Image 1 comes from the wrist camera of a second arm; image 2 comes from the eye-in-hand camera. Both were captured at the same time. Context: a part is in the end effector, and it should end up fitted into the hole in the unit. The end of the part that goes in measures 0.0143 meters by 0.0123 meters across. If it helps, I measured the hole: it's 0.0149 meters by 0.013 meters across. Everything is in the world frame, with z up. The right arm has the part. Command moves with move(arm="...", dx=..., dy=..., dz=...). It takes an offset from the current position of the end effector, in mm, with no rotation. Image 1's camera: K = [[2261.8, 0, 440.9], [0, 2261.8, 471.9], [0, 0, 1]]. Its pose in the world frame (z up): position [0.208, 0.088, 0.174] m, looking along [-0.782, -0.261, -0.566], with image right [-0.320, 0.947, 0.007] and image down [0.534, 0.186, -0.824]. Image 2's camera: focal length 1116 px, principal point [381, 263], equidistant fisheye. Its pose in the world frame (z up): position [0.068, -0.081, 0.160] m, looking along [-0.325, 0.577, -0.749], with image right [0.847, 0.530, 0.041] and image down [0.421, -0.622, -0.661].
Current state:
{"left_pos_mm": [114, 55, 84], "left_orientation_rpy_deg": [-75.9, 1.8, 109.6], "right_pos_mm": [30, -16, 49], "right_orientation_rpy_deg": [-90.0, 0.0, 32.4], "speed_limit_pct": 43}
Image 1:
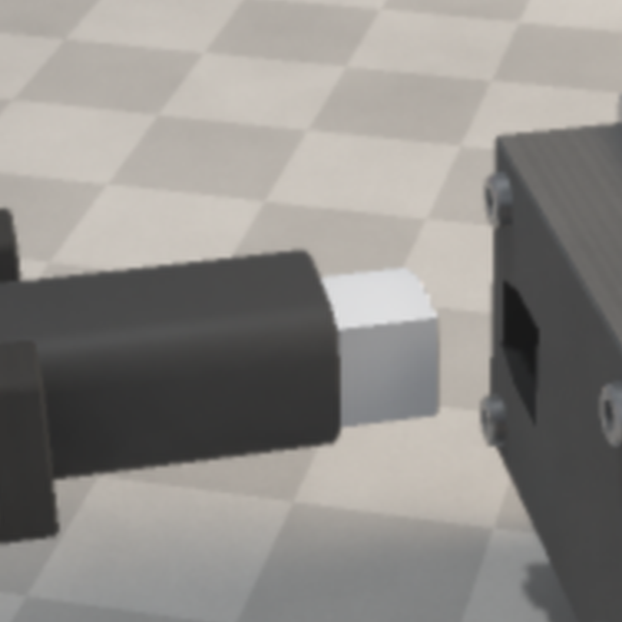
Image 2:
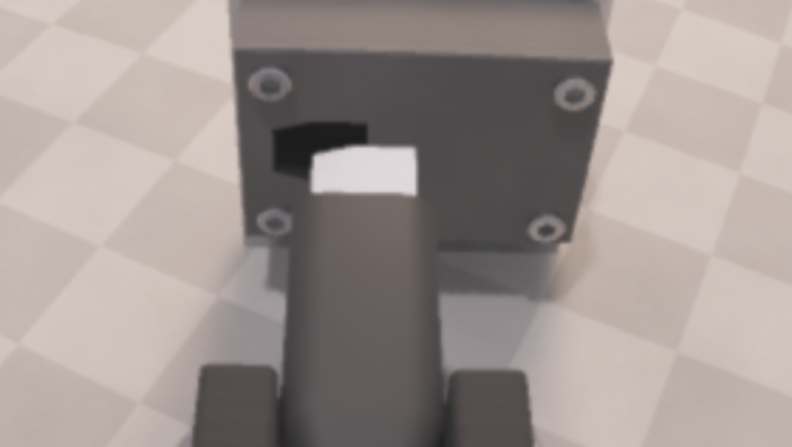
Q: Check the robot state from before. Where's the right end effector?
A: [30, -16, 49]
